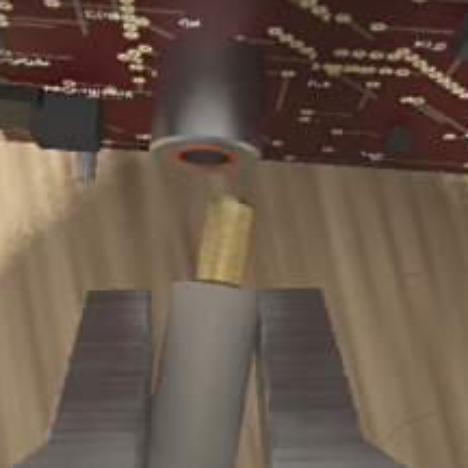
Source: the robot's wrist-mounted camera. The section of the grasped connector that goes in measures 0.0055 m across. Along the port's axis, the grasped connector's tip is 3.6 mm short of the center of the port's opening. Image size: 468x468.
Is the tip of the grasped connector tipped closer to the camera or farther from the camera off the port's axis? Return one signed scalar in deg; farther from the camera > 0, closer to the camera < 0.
-0.1

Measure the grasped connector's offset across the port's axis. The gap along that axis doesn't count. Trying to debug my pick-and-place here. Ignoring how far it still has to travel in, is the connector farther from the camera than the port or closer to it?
Farther

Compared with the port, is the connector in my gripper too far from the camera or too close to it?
It's too far from the camera.

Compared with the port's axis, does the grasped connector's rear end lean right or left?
Left

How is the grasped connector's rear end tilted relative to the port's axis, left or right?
Left
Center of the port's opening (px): [205, 157]
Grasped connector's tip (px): [232, 200]
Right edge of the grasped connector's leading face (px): [248, 203]
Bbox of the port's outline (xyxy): [179, 149, 231, 165]
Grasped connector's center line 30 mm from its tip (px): [189, 456]
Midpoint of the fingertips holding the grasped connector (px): [204, 321]
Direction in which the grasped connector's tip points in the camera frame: [0.16, -0.97, 0.17]
